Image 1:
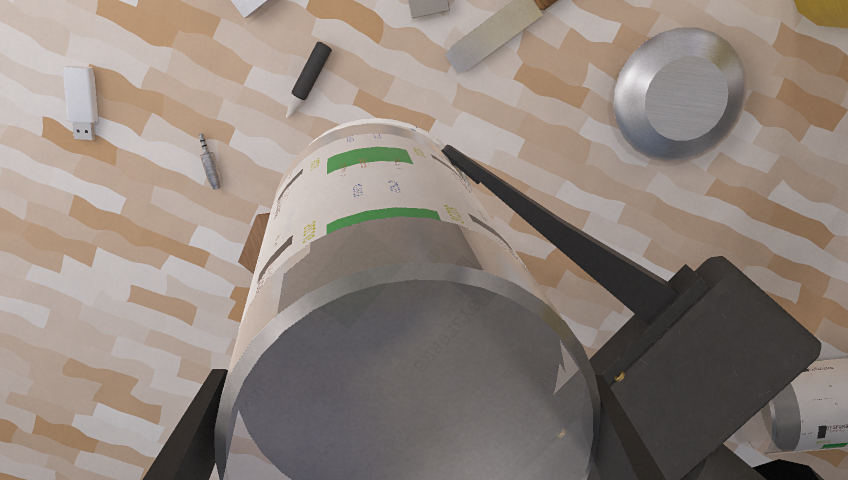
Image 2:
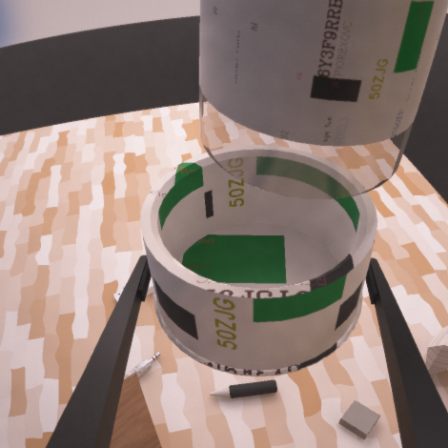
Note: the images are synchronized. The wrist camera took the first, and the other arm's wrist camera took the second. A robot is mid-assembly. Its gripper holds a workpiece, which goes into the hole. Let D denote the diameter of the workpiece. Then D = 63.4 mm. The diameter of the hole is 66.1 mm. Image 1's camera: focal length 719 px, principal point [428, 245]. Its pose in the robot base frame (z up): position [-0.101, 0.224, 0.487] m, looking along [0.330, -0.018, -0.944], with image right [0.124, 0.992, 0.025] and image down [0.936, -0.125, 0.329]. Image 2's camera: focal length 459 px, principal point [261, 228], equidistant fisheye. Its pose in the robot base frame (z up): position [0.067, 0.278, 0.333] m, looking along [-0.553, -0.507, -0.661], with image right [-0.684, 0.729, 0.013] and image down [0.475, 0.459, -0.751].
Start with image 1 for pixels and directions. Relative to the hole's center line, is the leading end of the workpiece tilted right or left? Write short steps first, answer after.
Leading end at [371, 219]
50 mm back along its center line: [382, 275]
If it were straight, that would be at [362, 276]
The difference has a component of 19.7 px right
At about 3.85 px/mm, that's 19.7 / 3.85 = 5.1 mm
Its back end leans asin(5.1 / 50) = 6° that way, so its leading end points left
Answer: left

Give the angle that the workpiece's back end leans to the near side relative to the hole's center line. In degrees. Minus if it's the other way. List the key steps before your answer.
If it were straight, the workpiece would be seen about 17° from end-on
It's seen about 17° from end-on
Its back end leans 17 - 17 = 0°
Answer: 0

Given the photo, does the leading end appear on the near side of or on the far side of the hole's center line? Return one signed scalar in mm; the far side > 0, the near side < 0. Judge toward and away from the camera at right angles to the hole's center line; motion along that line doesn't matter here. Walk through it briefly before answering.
Image 1: leading end at [371, 219], hole at [373, 245]
Image 2: leading end at [301, 135], hole at [259, 206]
Let g be the gap along the axis, d the offset away from image 1's camera, and s the offset to the right in image 1
s ≈ -2.0 mm
In image 1 it looks -8.3 mm out along the axis: 0.33 g + 0.94 d + 0.01 s = -8.3
In image 2 it looks 22.3 mm out along the axis: 0.78 g - 0.32 d - 0.54 s = 22.3
Solving: g = 20.6 mm, d = -16.0 mm
Answer: -16.0

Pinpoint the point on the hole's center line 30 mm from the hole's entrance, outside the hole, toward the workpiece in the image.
[369, 276]

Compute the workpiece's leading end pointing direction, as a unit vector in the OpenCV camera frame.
[-0.13, -0.33, 0.94]

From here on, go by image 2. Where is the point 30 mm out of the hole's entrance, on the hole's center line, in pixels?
[260, 123]

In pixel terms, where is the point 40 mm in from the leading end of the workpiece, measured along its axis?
[320, 15]

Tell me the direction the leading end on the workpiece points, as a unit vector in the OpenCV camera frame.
[-0.08, 0.69, 0.72]

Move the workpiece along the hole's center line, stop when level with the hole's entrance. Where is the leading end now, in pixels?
[297, 188]

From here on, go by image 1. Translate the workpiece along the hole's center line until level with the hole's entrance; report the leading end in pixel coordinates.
[374, 202]

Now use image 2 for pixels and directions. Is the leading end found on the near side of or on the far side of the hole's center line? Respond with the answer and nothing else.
far side

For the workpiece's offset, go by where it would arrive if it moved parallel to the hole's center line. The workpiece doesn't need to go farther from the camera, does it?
No, it doesn't.

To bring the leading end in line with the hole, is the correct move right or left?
left

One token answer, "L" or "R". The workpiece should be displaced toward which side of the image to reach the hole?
L
